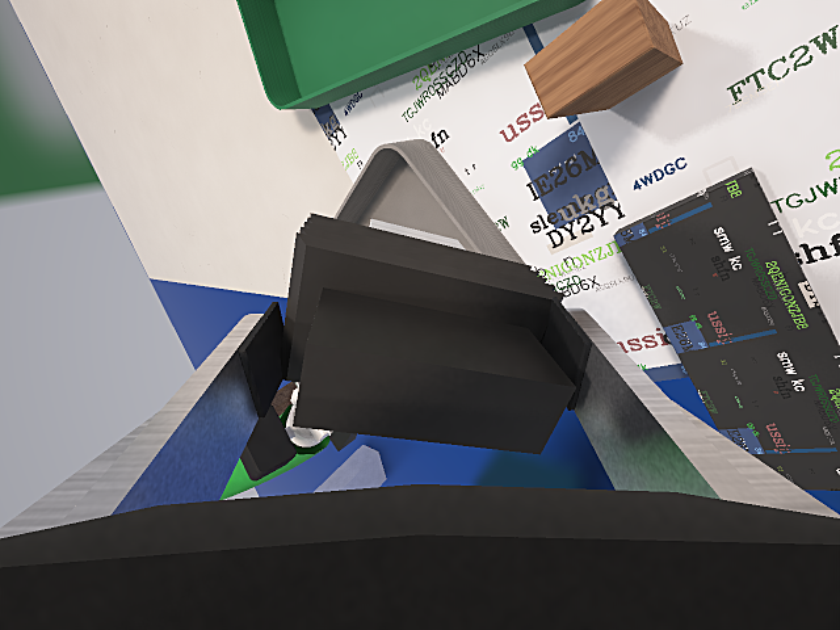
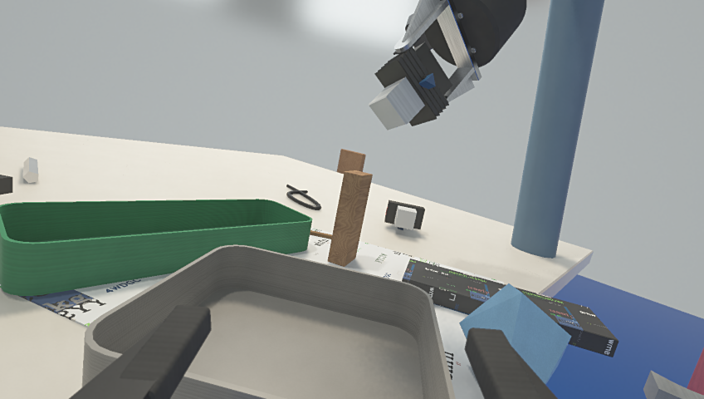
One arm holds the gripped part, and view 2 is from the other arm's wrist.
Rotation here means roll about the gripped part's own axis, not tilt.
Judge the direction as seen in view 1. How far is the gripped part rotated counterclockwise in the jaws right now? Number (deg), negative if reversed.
-16
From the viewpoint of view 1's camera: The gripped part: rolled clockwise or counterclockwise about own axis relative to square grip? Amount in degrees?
Clockwise, 16 deg
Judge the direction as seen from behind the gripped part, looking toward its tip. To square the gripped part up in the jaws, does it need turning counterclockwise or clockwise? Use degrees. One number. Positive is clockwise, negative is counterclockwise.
-16
